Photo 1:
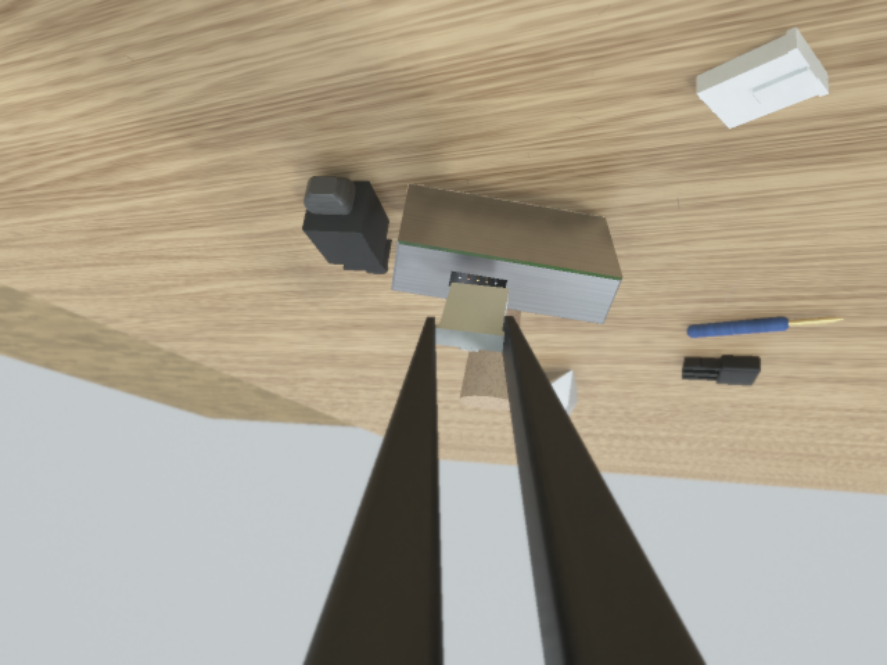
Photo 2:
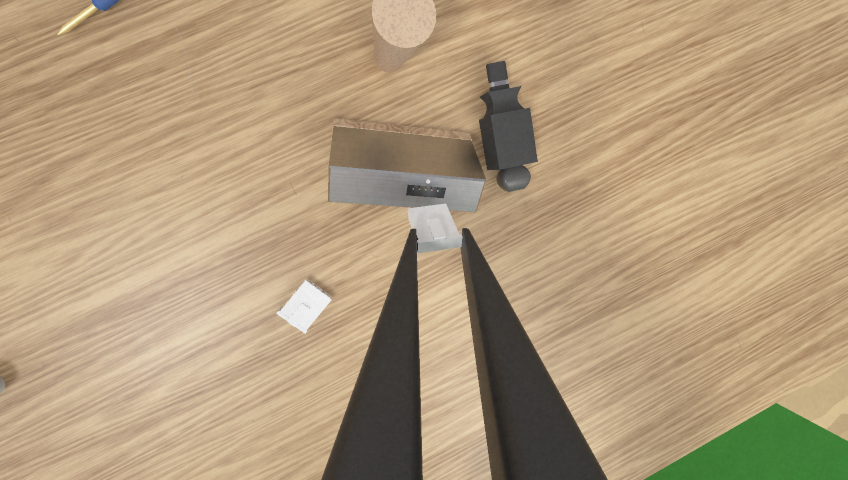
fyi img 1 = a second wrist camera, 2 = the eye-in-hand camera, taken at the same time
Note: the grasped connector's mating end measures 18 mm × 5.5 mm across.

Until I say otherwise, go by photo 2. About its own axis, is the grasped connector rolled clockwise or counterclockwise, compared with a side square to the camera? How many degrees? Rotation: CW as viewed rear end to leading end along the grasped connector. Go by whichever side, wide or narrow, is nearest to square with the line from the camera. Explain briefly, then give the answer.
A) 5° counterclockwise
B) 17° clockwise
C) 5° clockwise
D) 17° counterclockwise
Across its leading end, its midline runs from (408, 212) to (445, 207)
Square to the camera, that would run from (408, 217) to (444, 203)
So it's rolled about 17° clockwise
Answer: B
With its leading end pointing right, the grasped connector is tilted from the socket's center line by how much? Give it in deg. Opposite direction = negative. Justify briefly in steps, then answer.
Leading end at (426, 210)
20 mm back along its center line: (437, 238)
If it were straight, that would be at (431, 238)
The difference has a component of 5.5 px right
At about 2.31 px/mm, that's 5.5 / 2.31 = 2.4 mm
Its rear end leans asin(2.4 / 20) = 7° that way, so its leading end points left
Answer: -7
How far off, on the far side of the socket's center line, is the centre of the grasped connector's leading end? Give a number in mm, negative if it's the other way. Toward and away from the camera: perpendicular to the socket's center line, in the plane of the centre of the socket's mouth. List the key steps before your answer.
Photo 2: leading end at (426, 210), socket at (426, 191)
Photo 1: leading end at (479, 292), socket at (477, 283)
Let g be the gap along the axis, d the offset away from photo 2's camera, and s the offset to the right in photo 2
s ≈ -1.2 mm
In photo 2 it looks 8.6 mm out along the axis: 0.58 g + 0.81 d = 8.6
In photo 1 it looks 2.8 mm out along the axis: 0.58 g - 0.81 d + 0.11 s = 2.8
Solving: g = 9.9 mm, d = 3.5 mm
Answer: 3.5
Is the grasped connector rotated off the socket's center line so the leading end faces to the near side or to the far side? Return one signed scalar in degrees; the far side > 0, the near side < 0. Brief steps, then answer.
If it were straight, the grasped connector would be seen about 38° from end-on
It's seen about 41° from end-on
Its rear end leans 41 - 38 = 3° to the far side, so its leading end points to the near side
Answer: -3
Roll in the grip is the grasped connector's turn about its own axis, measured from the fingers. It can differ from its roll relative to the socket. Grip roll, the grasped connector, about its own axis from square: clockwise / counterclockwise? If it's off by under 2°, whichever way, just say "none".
none
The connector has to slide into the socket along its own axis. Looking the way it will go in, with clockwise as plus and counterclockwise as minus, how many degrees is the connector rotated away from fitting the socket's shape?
-9°
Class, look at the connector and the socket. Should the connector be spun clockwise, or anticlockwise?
clockwise
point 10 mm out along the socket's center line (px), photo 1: (477, 301)
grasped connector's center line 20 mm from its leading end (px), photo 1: (471, 330)
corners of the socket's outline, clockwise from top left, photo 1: (451, 270), (507, 280), (503, 295), (448, 286)
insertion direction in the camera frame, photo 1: [0.04, -0.64, 0.77]
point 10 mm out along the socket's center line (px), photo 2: (428, 204)
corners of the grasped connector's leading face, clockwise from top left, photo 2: (408, 208), (445, 203), (445, 212), (408, 217)
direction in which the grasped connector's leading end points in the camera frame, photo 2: [-0.23, -0.66, 0.71]
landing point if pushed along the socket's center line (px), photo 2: (424, 197)
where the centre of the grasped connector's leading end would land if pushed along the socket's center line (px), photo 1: (480, 274)
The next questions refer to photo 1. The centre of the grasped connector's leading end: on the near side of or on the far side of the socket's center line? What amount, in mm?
near side, 3.6 mm
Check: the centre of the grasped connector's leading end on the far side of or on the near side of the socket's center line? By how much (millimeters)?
near side, 3.6 mm
